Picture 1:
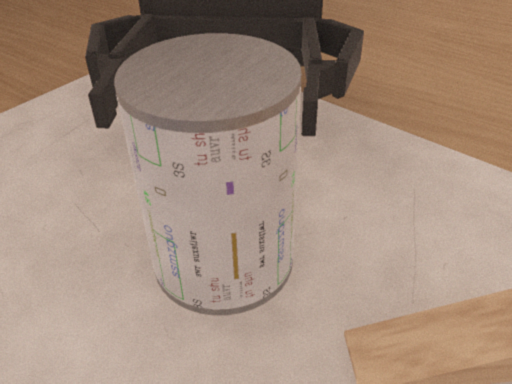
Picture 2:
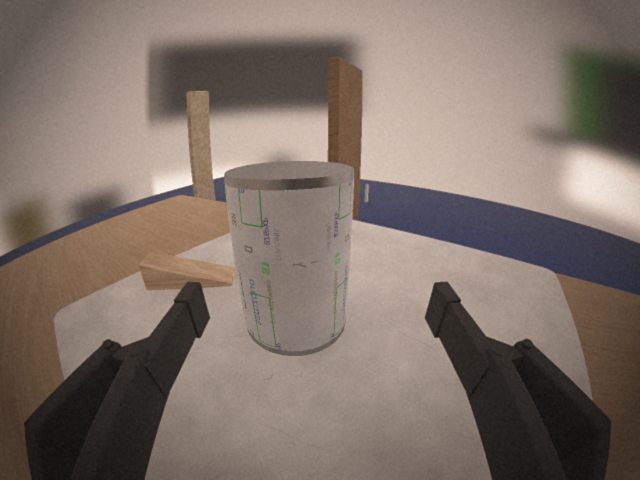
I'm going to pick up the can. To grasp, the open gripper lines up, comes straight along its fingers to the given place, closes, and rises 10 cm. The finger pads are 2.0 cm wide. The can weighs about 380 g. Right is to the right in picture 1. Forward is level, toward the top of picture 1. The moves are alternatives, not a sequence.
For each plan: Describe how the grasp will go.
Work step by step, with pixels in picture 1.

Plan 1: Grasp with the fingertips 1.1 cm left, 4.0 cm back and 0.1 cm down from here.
Open fingertips: [66, 155] and [284, 165]
Their height above the table: 5.5 cm
Way in: a finger hits the can at [285, 173].
Answer: A finger hits the can on the way in.

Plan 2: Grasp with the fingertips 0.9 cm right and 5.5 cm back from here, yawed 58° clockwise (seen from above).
Open fingertips: [173, 122] and [265, 254]
Their height above the table: 5.6 cm
Way in: clear.
The fingers overlap it by 3.9 cm from their tips.
Width at the pads: 7.3 cm
Once gripped, the pads press on it head-on.
Weight: about 380 g
Center of mass: [217, 178]
The pads can hold that.
Answer: It's held firmly, and lifts cleanly.
